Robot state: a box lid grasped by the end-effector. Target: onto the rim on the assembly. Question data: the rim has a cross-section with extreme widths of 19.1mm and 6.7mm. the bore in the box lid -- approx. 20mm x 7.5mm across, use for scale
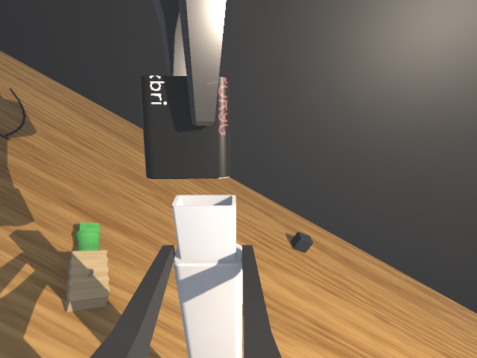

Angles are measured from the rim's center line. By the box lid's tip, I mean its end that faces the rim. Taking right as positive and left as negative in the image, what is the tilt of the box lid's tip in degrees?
-3°

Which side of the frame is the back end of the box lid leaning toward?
Right

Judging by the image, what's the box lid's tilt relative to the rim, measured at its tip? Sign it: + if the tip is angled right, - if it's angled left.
-3°

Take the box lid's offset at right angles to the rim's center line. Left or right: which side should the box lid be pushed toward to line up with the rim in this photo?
right

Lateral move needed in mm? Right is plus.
3.9 mm

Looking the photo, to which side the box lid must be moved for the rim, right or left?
Right

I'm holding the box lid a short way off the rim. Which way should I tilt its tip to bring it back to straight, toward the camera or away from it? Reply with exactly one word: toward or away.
away

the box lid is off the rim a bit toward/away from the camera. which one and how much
away, 3.1 mm

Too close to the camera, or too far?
Too far.
